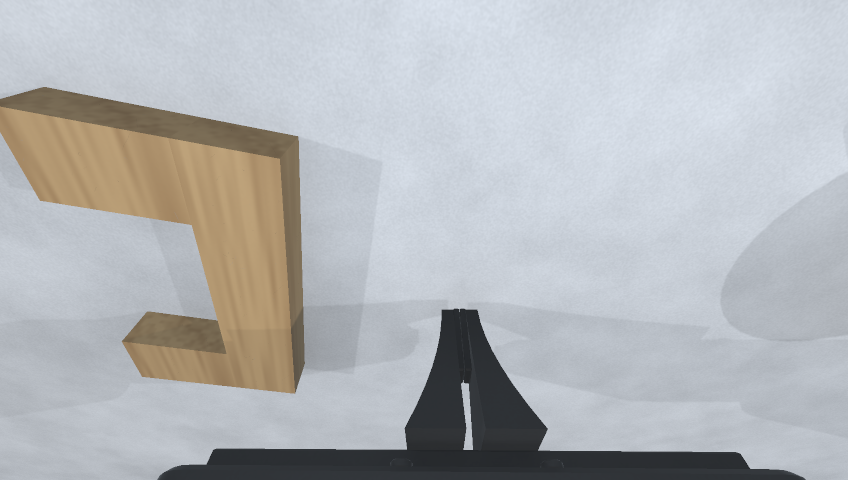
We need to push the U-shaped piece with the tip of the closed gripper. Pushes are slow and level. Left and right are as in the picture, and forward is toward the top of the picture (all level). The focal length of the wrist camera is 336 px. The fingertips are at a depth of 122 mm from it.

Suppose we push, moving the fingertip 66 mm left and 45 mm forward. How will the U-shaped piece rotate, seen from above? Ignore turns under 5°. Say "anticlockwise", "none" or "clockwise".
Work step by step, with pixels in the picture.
The push goes from [458, 315] to [237, 210].
In the picture, it goes mostly left.
The center of mass is at [222, 284].
The push's line passes above the center of mass.
Pushing left, above the center of mass, turns it counterclockwise.
Answer: anticlockwise
